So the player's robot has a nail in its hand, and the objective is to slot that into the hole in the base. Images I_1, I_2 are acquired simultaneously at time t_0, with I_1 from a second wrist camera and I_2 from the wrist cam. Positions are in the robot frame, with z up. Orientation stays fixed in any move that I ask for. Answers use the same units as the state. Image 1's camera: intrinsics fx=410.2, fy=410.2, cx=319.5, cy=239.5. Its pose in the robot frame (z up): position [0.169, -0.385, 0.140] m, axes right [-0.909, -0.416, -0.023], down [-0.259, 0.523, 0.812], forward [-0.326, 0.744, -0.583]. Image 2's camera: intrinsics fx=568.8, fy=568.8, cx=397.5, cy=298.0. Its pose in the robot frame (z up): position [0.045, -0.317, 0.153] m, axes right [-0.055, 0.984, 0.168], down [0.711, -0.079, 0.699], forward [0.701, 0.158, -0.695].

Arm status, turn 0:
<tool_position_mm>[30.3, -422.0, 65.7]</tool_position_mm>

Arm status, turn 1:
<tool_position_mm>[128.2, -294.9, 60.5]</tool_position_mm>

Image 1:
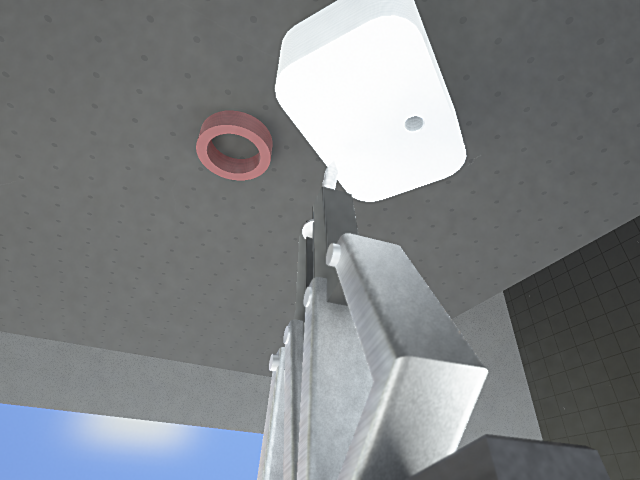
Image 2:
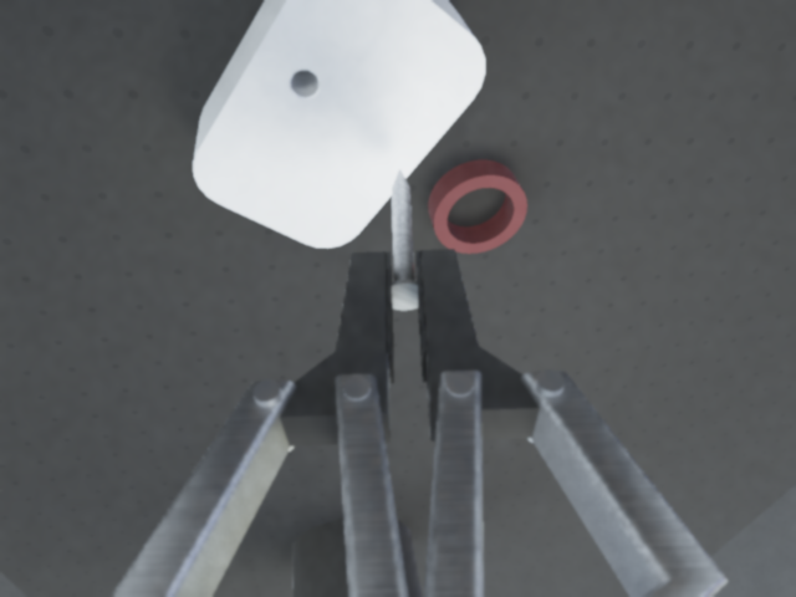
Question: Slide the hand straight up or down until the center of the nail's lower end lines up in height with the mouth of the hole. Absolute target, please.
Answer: [128.2, -294.9, 54.3]
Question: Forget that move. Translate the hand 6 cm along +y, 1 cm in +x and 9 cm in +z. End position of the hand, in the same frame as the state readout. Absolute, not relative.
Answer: [138.2, -234.9, 150.5]
